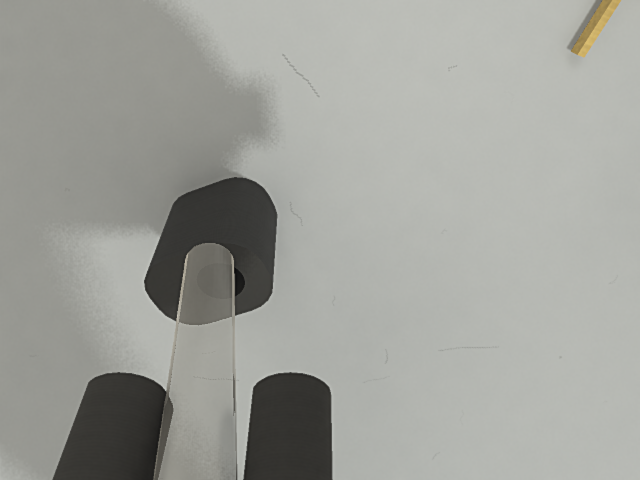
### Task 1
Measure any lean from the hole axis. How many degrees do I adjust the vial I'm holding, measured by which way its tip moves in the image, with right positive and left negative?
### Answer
5.0°
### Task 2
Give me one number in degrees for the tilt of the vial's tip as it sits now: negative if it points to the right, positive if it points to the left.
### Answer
+5.0°
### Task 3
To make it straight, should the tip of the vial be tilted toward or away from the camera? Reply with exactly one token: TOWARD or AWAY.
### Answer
TOWARD
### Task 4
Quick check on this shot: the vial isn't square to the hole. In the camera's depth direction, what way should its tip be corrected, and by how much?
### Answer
Toward the camera, 8.4°
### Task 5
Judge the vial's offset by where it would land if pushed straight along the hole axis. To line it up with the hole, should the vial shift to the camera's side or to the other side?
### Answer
the other side
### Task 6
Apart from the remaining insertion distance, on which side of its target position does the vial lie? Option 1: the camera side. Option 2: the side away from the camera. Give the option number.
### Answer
1
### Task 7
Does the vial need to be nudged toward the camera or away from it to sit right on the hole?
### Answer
Away from it
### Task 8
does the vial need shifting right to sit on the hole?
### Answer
yes
